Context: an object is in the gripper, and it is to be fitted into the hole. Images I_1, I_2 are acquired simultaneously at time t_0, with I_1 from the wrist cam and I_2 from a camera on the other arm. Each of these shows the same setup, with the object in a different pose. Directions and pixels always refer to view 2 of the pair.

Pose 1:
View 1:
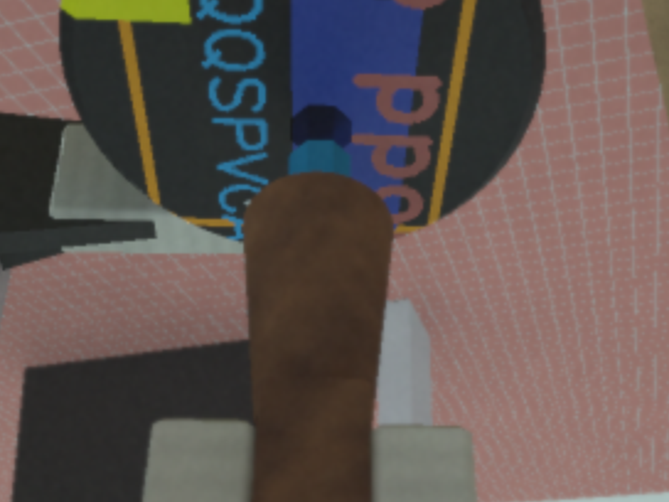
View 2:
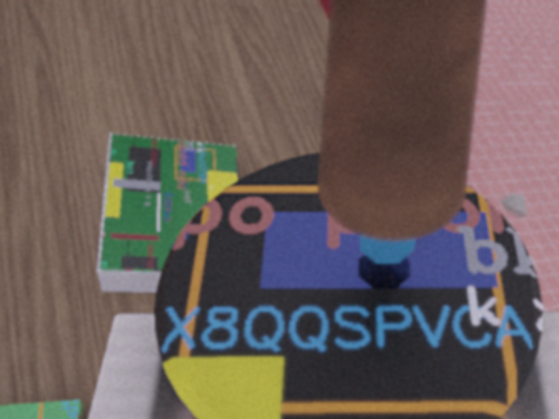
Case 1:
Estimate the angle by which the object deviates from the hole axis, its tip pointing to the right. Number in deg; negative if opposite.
0
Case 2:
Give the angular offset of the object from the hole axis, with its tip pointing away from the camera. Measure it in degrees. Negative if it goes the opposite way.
0
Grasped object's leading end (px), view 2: (386, 243)

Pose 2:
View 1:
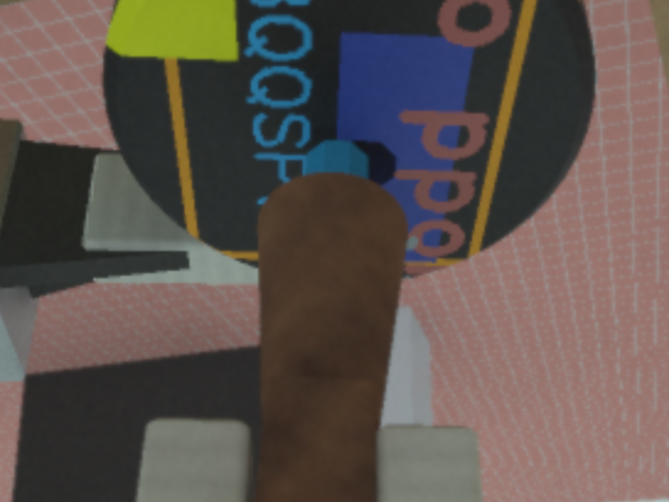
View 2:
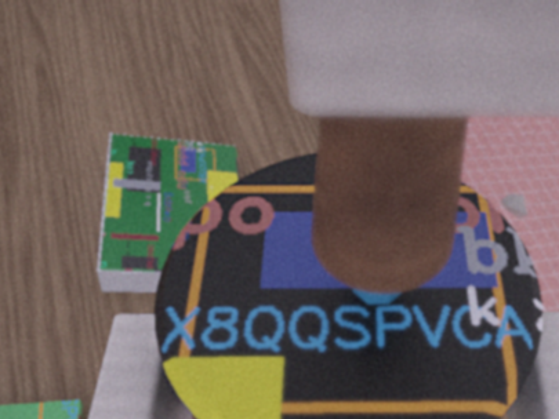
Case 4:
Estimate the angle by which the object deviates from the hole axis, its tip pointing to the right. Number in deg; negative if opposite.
-1
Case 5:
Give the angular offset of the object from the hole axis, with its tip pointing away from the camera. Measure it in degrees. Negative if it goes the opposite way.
2
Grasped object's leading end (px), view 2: (377, 282)

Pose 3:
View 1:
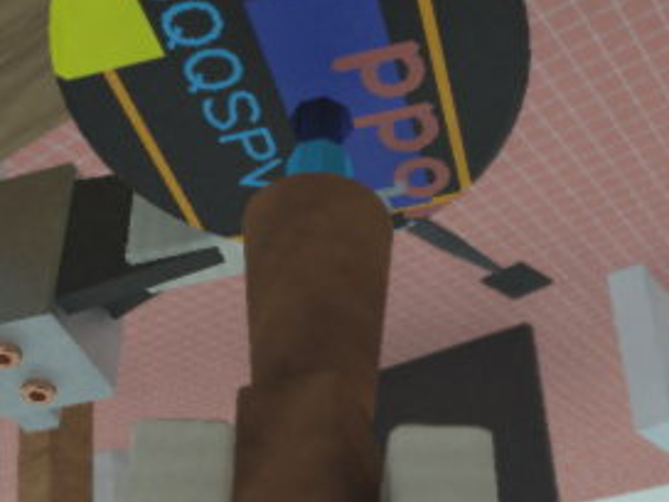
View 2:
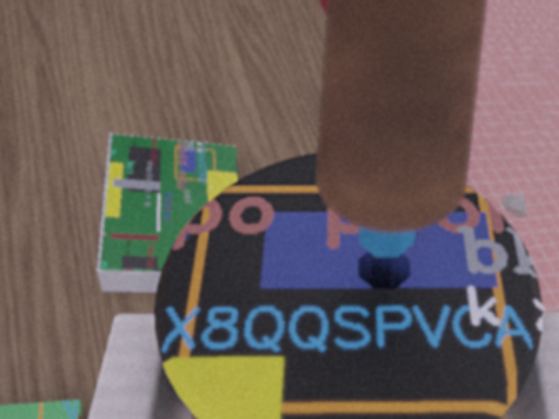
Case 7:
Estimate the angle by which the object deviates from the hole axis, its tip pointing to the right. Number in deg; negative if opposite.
0
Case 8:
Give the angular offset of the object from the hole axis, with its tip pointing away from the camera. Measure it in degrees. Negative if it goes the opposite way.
0
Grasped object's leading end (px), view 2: (385, 236)
